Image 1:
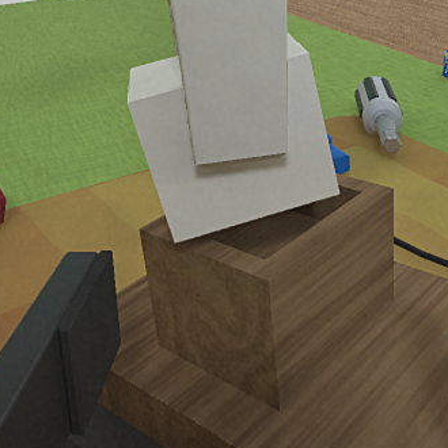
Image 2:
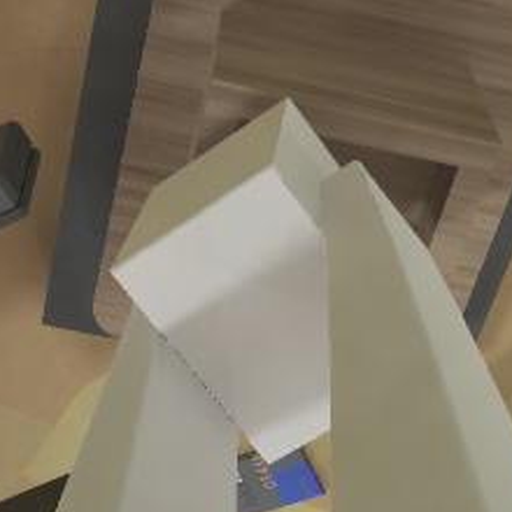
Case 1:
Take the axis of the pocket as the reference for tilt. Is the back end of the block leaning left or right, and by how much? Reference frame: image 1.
Left, 9.2°
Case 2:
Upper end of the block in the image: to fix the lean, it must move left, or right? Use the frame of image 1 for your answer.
right
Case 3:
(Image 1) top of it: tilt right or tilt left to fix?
right
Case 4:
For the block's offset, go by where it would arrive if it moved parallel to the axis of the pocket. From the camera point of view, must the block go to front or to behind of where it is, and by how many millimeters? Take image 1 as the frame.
To behind, 5.3 mm
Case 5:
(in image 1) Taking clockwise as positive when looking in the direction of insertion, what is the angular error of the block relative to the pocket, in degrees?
40.1°
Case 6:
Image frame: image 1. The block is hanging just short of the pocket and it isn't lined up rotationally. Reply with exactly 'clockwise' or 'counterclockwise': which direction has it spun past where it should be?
clockwise
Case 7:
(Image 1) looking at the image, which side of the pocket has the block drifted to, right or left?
left
